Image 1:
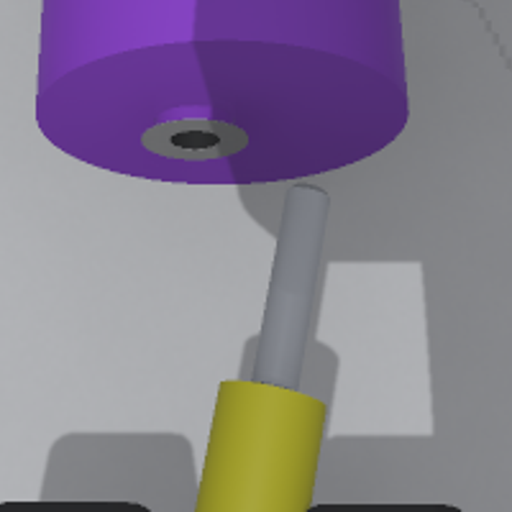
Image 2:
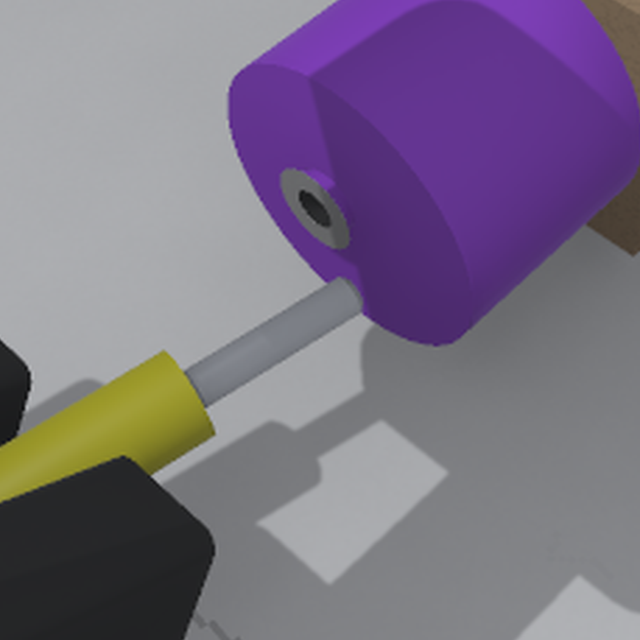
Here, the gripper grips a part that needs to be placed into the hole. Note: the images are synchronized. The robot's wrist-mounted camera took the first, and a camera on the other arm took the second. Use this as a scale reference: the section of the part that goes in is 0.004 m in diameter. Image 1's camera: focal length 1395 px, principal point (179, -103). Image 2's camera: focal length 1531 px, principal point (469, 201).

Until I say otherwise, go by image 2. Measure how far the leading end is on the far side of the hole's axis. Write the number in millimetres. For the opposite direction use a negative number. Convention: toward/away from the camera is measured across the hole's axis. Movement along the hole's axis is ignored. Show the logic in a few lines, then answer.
Image 2: leading end at (354, 291), hole at (315, 209)
Image 1: leading end at (309, 188), hole at (195, 139)
Let g be the gap along the axis, d the offset away from image 2's camera, and s the offset downward in image 2
s ≈ 8.6 mm
In image 2 it looks 2.0 mm out along the axis: 0.92 g + 0.39 d - 0.01 s = 2.0
In image 1 it looks 10.2 mm across the axis (right is positive): -0.54 d + 0.84 s = 10.2
Solving: g = 4.6 mm, d = -5.5 mm
Answer: -5.5

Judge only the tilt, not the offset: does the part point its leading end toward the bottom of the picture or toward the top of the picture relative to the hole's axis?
down

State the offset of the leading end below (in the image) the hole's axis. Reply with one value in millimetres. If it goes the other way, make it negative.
8.6

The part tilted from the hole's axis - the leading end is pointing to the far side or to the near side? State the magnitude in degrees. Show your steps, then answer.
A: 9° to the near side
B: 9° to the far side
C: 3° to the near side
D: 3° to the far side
If it were straight, the part would be seen about 68° from end-on
It's seen about 77° from end-on
Its tail end leans 77 - 68 = 9° to the far side, so its leading end points to the near side
Answer: A
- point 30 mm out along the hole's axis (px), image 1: (195, 494)
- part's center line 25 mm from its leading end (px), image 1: (257, 484)
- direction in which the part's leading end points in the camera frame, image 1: [0.21, -0.86, 0.47]
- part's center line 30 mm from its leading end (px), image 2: (71, 464)
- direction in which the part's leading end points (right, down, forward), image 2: [0.81, -0.49, 0.32]
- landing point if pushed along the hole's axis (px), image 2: (389, 262)
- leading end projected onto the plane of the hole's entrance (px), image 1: (307, 140)

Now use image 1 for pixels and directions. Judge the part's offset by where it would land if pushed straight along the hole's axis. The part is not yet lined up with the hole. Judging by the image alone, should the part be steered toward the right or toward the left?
Toward the left

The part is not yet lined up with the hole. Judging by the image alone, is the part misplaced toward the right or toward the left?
Toward the right
